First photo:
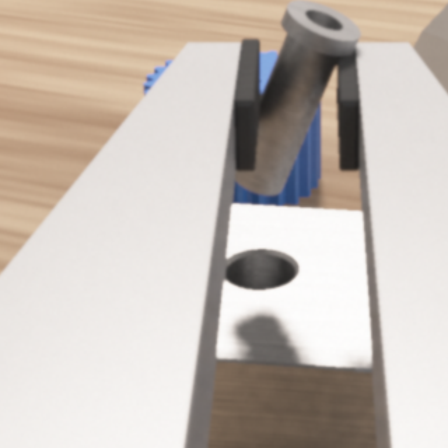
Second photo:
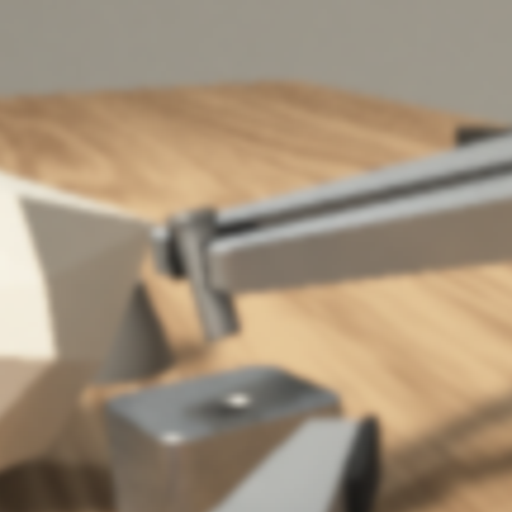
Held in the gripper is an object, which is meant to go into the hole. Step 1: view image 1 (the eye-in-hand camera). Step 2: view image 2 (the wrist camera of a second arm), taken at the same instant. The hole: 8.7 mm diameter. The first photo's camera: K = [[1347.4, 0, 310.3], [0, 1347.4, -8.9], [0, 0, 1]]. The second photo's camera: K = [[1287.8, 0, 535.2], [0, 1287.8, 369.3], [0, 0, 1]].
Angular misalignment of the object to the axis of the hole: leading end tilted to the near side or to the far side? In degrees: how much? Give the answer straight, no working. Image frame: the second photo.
near side, 19 deg
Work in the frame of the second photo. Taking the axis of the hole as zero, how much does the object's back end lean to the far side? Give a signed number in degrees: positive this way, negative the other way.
19
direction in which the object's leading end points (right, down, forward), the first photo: [-0.36, 0.87, 0.34]
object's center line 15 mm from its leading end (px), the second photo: (200, 252)
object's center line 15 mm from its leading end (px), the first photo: (302, 70)
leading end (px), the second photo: (224, 337)
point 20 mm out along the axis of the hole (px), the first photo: (258, 119)
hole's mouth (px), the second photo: (228, 407)
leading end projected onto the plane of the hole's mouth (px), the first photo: (257, 270)
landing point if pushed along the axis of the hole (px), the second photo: (231, 406)
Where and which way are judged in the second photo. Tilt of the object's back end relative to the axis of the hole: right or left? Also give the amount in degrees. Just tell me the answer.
left, 10 deg
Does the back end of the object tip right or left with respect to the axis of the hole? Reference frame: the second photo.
left
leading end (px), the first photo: (256, 178)
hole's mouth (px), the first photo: (260, 269)
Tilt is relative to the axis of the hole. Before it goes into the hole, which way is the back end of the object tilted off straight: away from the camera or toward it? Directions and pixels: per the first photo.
The back end is tilted 3° toward the camera.
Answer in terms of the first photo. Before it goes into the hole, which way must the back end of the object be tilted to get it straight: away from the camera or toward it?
The back end must be tilted 3° away from the camera.
